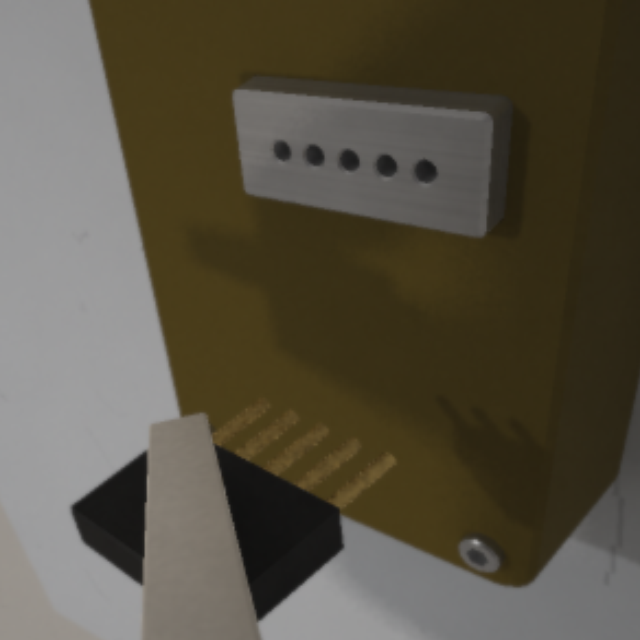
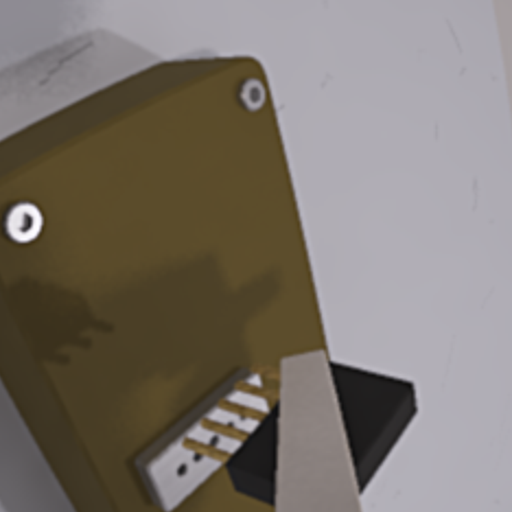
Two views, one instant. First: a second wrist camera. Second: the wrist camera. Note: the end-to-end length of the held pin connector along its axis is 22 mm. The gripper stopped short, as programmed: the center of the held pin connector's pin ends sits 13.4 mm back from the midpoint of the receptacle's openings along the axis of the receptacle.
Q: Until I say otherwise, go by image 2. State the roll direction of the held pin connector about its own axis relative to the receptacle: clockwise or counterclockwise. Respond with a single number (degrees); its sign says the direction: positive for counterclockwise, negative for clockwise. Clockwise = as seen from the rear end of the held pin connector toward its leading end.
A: 2

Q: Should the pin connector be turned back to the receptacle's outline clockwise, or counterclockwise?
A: clockwise

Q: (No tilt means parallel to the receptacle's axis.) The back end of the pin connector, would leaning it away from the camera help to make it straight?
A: No

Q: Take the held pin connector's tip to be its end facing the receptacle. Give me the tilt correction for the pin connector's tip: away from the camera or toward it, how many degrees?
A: Away from the camera, 3°

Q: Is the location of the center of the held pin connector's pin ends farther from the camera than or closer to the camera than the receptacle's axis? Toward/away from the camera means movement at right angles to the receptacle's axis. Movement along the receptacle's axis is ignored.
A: Closer
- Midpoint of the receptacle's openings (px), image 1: (348, 161)
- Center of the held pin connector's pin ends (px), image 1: (323, 429)
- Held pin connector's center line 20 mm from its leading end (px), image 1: (157, 561)
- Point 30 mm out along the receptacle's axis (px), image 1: (105, 354)
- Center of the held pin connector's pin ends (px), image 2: (221, 403)
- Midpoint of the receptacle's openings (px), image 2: (214, 441)
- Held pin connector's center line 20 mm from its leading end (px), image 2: (364, 449)
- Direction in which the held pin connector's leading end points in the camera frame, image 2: [-0.75, -0.26, 0.61]
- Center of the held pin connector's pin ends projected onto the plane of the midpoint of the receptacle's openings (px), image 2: (152, 373)
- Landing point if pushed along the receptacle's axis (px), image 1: (408, 347)

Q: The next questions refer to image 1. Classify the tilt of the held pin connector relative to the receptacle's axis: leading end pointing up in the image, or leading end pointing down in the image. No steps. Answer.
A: Down

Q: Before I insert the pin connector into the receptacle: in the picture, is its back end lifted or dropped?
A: Lifted
